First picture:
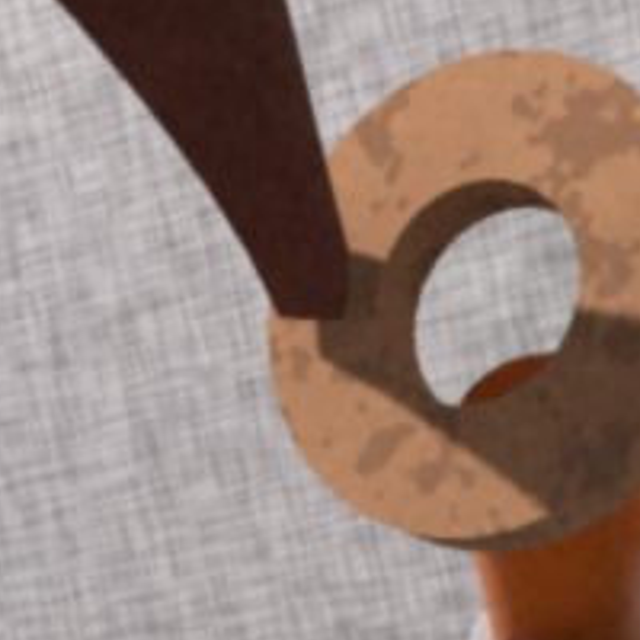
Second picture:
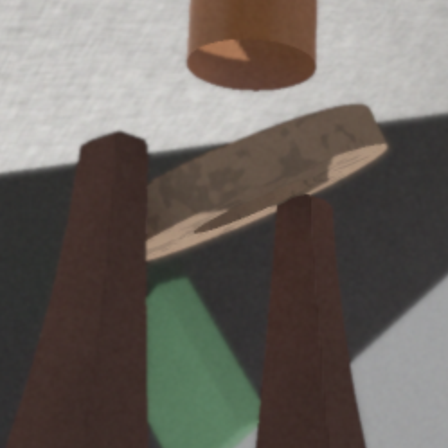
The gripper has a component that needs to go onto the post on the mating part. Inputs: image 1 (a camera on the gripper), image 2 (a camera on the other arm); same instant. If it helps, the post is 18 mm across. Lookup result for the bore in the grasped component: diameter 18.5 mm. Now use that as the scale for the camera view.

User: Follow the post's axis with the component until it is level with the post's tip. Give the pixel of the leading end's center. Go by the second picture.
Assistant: (241, 79)
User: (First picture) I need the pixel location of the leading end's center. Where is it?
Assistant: (511, 316)
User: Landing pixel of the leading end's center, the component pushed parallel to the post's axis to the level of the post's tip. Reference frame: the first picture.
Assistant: (523, 396)
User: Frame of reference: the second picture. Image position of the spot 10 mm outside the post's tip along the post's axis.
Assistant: (249, 134)
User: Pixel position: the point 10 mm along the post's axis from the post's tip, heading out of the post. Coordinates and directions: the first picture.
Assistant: (541, 381)
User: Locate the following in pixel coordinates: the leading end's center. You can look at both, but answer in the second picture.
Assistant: (238, 165)
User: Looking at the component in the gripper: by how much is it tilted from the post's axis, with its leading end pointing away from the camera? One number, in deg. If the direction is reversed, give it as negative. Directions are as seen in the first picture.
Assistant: 10
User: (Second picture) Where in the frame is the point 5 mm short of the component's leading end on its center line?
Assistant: (252, 198)
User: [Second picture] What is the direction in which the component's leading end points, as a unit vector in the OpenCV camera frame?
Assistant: [-0.41, -0.90, 0.12]
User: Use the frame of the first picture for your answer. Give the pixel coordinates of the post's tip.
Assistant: (548, 440)
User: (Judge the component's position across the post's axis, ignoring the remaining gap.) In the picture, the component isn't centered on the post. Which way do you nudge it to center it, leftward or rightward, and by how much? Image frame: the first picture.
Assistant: Rightward, 2 mm
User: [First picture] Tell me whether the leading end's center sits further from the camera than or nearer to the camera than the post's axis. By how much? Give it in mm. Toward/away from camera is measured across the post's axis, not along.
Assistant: 5 mm further
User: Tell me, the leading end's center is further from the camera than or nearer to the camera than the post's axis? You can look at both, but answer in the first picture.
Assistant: Further
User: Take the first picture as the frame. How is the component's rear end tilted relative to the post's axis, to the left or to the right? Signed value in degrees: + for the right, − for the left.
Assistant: -25
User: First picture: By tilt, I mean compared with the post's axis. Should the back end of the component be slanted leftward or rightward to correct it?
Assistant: It should be slanted rightward.
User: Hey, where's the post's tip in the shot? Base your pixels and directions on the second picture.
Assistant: (251, 66)
